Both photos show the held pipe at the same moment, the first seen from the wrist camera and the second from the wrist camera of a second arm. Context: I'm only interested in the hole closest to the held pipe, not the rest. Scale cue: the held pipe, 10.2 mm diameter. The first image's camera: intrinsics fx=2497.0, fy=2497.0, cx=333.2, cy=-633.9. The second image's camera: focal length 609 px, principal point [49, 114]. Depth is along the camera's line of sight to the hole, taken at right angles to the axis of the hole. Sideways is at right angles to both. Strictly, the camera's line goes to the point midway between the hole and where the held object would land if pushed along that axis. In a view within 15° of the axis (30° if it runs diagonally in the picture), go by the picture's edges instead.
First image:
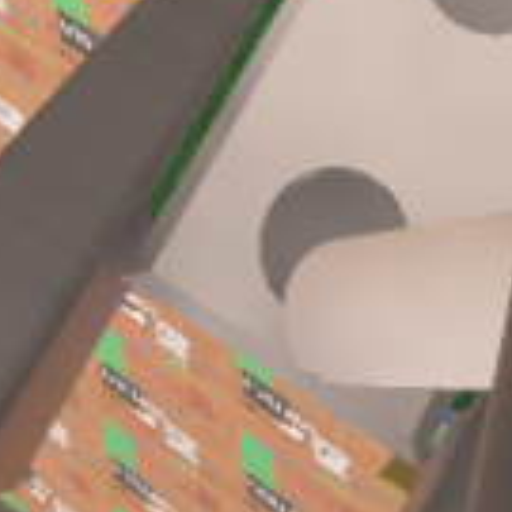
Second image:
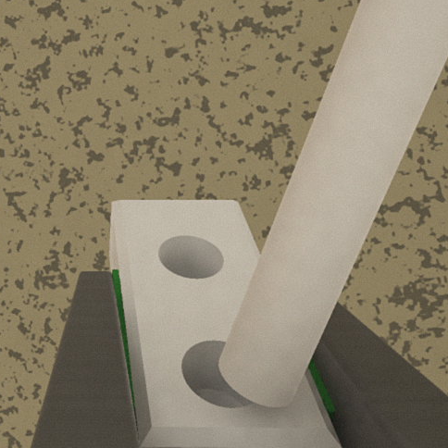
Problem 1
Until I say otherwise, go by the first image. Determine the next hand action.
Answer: Tilt the held pipe's back end 16 deg left, pivoting on its leading end. Shift the held pipe 1.1 mm left and 4.6 mm up in the image. Then slide it straight in.
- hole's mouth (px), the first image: [334, 245]
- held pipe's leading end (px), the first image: [349, 311]
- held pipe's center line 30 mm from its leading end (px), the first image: [478, 302]
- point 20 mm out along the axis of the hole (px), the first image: [329, 238]
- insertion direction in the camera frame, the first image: [0.02, 0.36, 0.93]
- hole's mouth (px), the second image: [222, 372]
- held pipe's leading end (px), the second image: [255, 377]
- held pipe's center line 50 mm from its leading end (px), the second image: [406, 20]
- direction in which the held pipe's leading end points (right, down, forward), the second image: [-0.22, 0.92, 0.32]
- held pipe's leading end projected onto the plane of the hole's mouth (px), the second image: [252, 393]
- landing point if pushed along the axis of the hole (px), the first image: [349, 311]
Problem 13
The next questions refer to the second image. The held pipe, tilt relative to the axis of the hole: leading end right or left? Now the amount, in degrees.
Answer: left, 9 deg
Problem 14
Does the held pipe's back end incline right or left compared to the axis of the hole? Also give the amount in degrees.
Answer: right, 9 deg
